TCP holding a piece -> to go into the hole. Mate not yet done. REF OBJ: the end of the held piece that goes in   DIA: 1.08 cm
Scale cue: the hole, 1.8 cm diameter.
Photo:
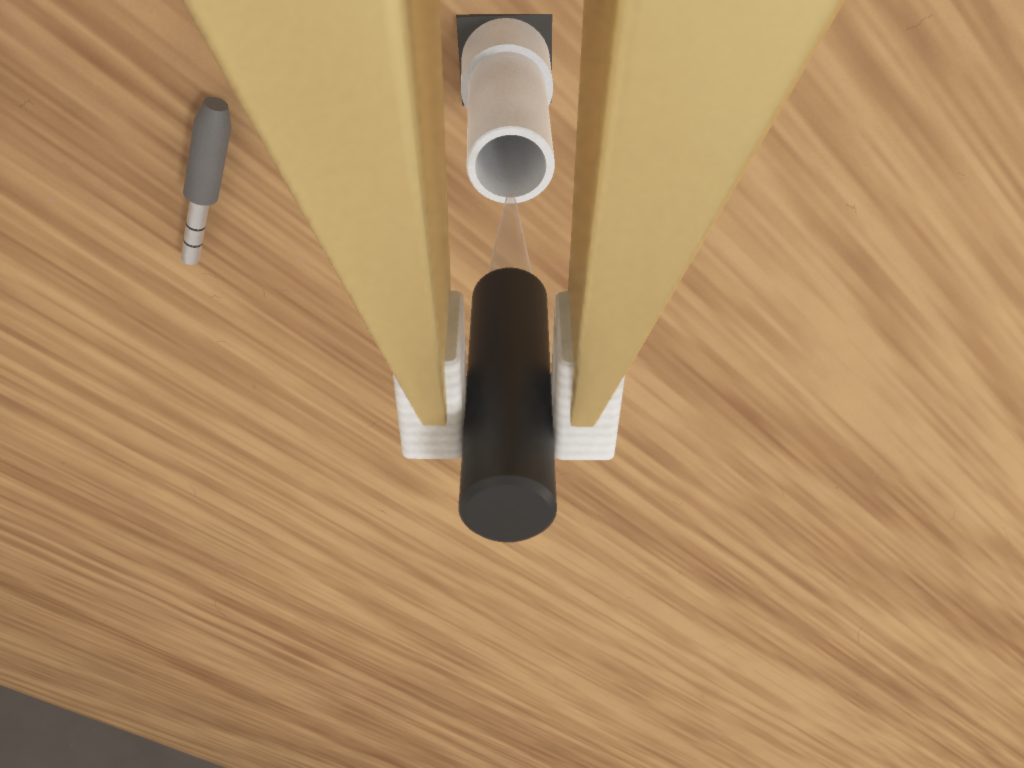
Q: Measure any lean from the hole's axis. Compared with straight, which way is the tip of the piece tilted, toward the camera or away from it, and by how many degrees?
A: Away from the camera, 4.9°
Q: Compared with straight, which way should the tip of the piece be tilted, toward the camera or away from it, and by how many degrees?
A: Toward the camera, 4.9°
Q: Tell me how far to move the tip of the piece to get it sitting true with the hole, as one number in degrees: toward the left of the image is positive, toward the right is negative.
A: 1.5°
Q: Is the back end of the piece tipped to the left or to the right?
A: left
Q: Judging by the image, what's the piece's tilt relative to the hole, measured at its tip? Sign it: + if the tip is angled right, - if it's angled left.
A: 1.5°
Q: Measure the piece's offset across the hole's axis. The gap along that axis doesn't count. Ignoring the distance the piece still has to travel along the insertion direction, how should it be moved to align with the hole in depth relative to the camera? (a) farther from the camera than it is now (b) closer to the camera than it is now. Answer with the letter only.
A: a
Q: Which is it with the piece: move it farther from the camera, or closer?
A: Move it farther from the camera, 4.8 mm.
